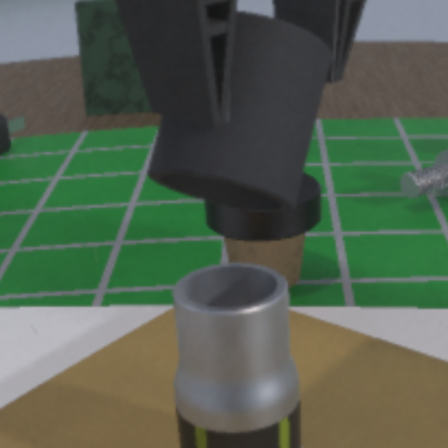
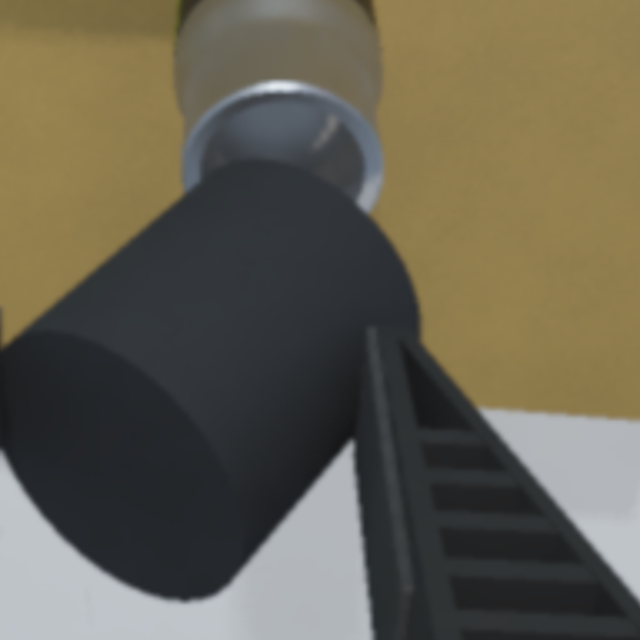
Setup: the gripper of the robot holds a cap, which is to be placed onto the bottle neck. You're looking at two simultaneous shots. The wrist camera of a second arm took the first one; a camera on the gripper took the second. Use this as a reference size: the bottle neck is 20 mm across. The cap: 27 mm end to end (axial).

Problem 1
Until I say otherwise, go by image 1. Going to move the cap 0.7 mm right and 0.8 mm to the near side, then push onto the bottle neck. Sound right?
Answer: No. That move goes the wrong way. Swing the cap's rear end 17 degrees left and 30 degrees to the near side, pivoting on its leading end. Move the cap 0.7 mm right and 0.8 mm to the far side. Then slide it straight on.
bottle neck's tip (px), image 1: (230, 286)
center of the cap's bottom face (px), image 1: (220, 192)
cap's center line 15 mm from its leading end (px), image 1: (242, 107)
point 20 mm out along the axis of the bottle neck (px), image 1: (223, 176)
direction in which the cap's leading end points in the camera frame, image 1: [-0.23, 0.97, 0.06]
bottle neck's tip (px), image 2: (282, 173)
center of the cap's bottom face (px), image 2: (299, 280)
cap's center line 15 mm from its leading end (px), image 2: (201, 377)
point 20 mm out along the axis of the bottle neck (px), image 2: (288, 297)
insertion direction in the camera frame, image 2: [0.01, -0.45, 0.89]
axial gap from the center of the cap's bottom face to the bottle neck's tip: 17.5 mm
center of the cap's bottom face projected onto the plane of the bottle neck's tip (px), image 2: (293, 174)
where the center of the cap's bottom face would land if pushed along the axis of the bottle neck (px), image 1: (226, 288)
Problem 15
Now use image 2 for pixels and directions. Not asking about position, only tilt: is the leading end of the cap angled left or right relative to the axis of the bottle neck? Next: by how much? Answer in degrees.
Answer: 34 degrees right
